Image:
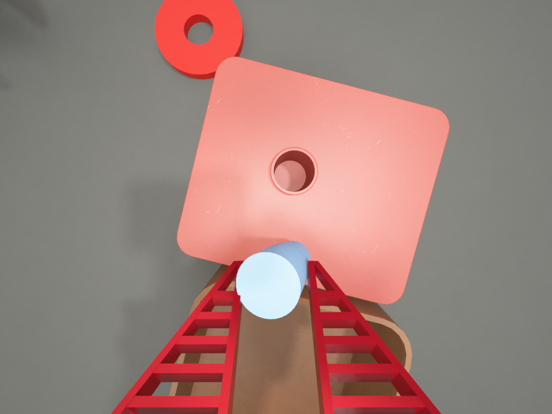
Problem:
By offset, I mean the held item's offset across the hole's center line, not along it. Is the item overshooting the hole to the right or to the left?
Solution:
left

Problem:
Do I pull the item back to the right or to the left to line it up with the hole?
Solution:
right

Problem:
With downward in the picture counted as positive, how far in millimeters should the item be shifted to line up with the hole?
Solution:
-36.6 mm

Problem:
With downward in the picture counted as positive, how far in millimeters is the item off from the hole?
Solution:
+36.6 mm

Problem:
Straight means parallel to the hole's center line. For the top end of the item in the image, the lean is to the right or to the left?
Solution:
left
